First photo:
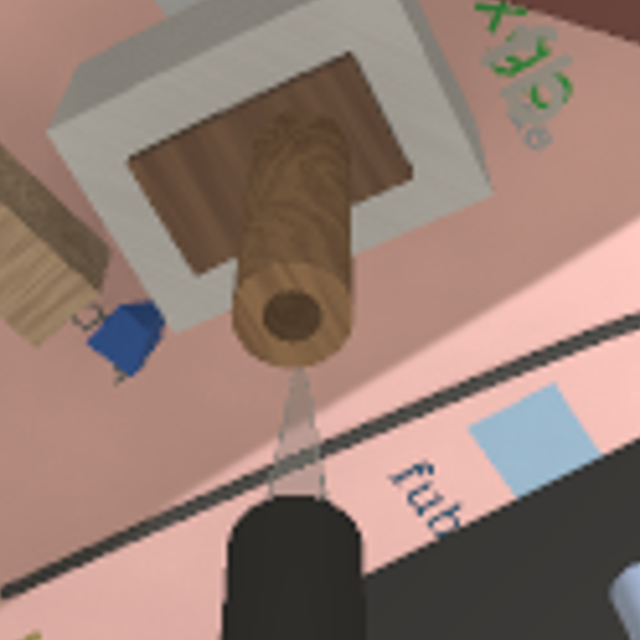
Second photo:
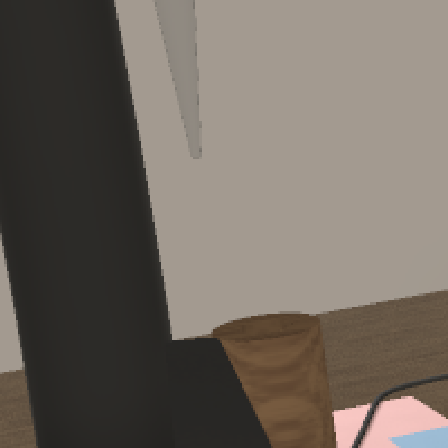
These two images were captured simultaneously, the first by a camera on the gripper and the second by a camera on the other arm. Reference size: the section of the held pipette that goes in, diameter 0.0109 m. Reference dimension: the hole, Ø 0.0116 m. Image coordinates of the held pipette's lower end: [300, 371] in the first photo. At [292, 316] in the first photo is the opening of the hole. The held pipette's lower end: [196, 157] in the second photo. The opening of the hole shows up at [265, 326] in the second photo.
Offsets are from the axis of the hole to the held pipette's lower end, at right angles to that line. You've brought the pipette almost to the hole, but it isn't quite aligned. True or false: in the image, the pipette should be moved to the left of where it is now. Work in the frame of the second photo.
False
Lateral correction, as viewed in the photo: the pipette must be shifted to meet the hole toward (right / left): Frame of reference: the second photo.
Right
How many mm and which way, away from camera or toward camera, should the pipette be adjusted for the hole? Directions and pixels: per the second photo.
6 mm toward the camera.
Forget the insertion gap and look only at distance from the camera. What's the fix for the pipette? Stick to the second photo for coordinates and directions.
Move it toward the camera.
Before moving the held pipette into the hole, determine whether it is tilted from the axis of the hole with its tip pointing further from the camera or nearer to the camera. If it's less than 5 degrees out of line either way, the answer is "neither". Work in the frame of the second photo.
neither
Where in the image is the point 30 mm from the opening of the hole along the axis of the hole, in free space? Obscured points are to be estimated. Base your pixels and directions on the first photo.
[288, 401]
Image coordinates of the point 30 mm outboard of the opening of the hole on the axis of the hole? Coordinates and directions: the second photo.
[246, 189]
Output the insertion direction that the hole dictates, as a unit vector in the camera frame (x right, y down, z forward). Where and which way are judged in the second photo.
[0.14, 0.99, 0.08]
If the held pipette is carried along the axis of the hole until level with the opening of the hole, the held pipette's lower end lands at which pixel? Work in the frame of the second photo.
[220, 326]
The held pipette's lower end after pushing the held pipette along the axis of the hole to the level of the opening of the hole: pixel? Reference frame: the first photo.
[304, 265]
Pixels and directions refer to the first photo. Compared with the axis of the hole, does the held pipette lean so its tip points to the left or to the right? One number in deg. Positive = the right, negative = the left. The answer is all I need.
0
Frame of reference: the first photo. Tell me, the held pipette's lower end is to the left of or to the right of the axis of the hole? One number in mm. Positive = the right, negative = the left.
+2
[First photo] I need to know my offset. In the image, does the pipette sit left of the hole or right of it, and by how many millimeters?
Right of it, 2 mm
